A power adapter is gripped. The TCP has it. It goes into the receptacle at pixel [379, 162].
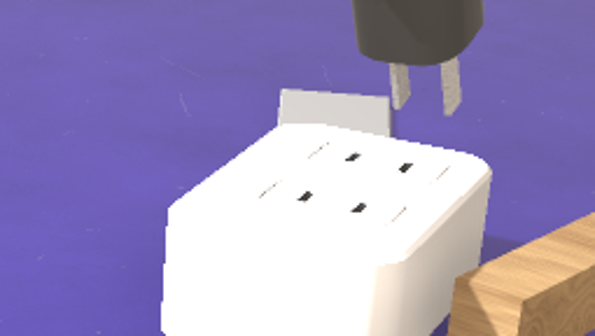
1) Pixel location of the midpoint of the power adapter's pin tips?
(427, 106)

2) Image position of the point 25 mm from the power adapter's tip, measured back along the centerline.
(418, 8)

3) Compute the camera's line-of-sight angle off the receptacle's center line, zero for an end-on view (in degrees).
71°

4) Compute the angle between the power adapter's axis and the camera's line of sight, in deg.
59°

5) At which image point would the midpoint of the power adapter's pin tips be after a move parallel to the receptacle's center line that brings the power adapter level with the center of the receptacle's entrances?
(421, 153)

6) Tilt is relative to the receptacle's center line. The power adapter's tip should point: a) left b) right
a

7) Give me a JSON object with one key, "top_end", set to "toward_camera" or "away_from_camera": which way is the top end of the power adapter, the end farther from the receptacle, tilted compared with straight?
{"top_end": "toward_camera"}

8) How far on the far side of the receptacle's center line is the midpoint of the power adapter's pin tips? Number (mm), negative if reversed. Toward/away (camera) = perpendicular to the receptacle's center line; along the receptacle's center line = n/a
9.1

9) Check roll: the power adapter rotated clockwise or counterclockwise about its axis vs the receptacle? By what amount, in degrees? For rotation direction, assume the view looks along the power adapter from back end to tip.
clockwise, 4°

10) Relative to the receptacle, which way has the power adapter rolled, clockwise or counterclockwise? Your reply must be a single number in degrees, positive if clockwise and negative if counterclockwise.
4
